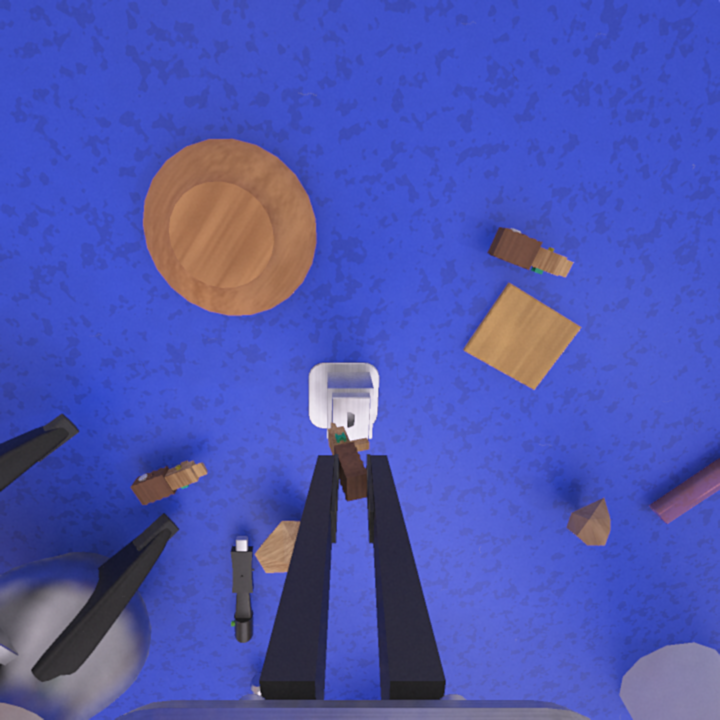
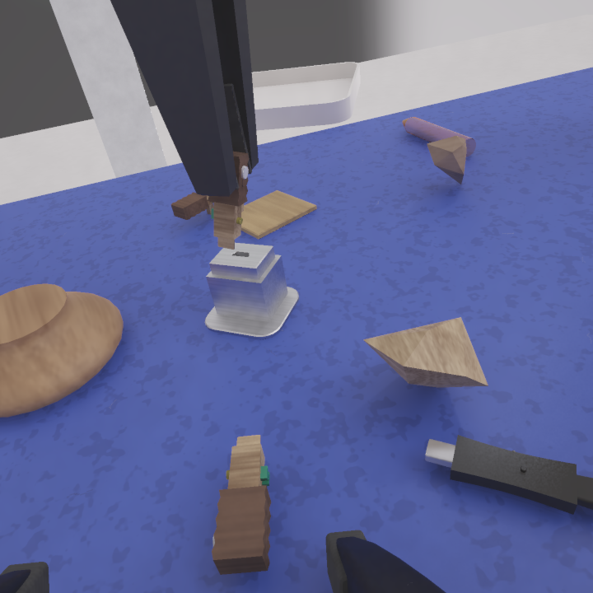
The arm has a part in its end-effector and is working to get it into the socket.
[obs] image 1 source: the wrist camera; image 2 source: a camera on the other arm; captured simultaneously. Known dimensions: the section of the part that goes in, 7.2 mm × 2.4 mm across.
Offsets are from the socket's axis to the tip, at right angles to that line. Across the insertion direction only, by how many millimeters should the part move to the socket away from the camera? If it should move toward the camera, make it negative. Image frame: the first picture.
+1.1 mm
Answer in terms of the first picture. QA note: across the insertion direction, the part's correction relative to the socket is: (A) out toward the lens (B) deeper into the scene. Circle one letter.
B
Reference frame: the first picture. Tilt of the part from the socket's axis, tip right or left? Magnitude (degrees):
Left, 12°
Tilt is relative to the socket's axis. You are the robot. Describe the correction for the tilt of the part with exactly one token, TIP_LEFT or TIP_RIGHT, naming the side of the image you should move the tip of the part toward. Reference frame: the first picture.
TIP_RIGHT
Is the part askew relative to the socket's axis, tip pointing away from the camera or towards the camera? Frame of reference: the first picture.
Towards
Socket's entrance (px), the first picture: [350, 420]
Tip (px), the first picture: [333, 428]
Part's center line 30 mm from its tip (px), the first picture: [352, 475]
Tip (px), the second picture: [227, 247]
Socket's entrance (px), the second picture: [241, 254]
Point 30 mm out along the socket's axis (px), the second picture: [225, 187]
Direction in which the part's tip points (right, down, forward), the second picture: [-0.08, 0.89, 0.45]
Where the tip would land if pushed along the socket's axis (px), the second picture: [231, 264]
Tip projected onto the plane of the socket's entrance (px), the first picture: [332, 419]
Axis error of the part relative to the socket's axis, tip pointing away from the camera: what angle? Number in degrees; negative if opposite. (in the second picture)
-6
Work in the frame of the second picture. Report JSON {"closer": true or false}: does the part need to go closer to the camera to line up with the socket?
{"closer": false}
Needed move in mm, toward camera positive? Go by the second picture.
-6.5 mm
